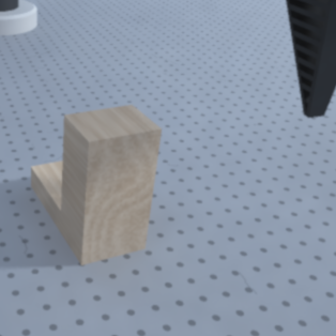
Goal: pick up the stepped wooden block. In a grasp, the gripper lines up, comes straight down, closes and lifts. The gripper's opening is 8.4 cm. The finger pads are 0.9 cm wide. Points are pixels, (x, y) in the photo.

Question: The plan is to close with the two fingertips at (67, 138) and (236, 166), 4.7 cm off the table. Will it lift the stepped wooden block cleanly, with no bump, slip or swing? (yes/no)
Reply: no
